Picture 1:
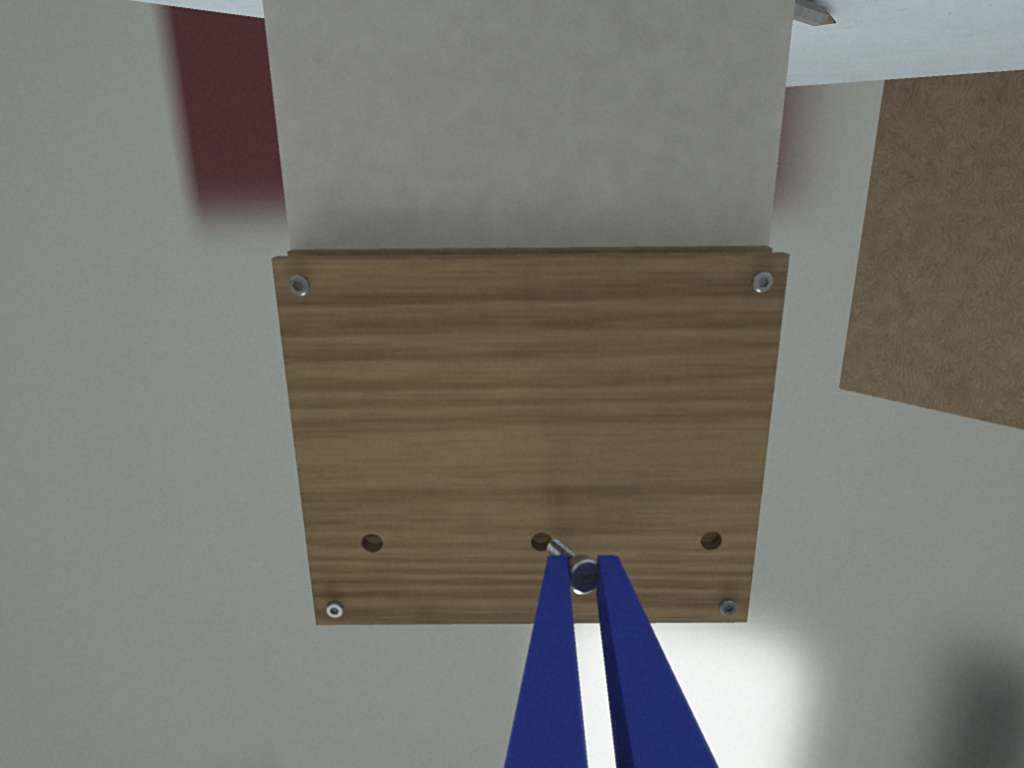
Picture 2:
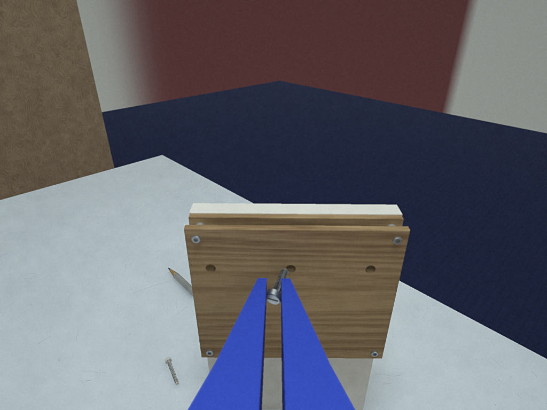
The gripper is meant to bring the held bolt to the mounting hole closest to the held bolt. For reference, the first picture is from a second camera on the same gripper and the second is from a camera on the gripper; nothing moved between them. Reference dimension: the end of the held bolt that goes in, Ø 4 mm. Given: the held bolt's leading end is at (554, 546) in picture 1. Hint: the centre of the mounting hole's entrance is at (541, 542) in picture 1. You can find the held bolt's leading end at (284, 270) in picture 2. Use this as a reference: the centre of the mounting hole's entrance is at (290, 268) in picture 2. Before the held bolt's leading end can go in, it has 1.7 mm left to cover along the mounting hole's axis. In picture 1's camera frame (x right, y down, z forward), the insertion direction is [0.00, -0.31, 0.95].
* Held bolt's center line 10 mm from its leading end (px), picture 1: (570, 562)
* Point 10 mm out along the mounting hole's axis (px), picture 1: (542, 566)
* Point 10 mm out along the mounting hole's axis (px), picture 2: (291, 282)
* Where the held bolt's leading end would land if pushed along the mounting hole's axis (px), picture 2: (284, 268)
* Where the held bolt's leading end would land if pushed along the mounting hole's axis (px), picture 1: (553, 542)
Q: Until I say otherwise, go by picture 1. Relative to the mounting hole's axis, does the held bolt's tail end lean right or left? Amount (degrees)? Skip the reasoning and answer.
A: 20 degrees right
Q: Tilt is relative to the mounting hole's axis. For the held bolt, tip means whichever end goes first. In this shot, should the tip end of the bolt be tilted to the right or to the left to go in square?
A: It should be tilted to the right.
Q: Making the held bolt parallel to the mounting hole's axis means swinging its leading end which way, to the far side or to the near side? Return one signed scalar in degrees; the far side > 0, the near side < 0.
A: -10
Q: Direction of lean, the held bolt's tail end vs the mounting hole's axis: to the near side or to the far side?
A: Near side
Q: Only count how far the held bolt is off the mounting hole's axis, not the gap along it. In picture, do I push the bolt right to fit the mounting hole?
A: No
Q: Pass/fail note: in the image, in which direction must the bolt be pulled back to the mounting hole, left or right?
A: Left
